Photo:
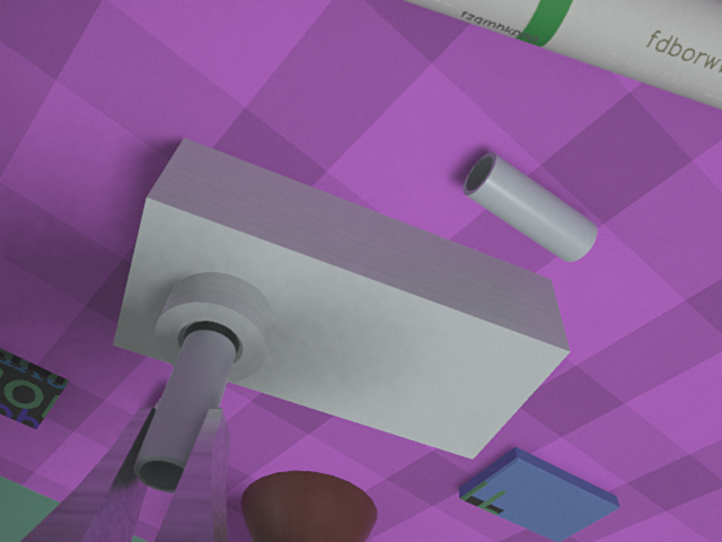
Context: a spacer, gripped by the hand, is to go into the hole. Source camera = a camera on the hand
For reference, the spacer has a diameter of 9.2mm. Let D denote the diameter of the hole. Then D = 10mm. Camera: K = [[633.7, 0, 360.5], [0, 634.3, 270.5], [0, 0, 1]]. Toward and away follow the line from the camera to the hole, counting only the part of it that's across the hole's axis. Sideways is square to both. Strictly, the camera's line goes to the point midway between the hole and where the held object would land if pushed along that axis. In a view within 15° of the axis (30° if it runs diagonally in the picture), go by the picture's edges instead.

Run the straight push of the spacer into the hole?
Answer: Yes. It's lined up and straight, so slide it straight in.
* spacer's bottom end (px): (209, 349)
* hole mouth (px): (210, 344)
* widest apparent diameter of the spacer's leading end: 53 px
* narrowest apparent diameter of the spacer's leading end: 35 px
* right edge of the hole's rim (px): (237, 353)
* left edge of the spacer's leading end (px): (184, 340)
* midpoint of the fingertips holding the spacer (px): (187, 418)
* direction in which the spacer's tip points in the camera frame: [0.07, -0.62, 0.78]
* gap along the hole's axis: 1.1 mm
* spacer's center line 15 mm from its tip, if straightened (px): (185, 417)
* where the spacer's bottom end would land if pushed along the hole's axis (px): (211, 344)
